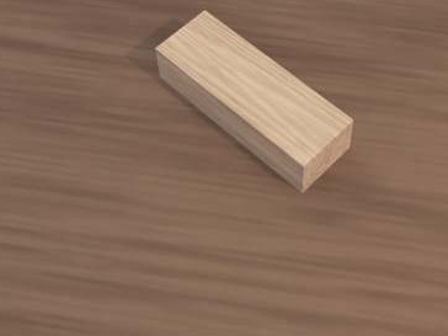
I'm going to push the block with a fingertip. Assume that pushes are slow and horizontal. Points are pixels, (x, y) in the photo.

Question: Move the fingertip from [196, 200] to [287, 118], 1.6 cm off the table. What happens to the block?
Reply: It slides, and turns counterclockwise by about 25° (seen from above).
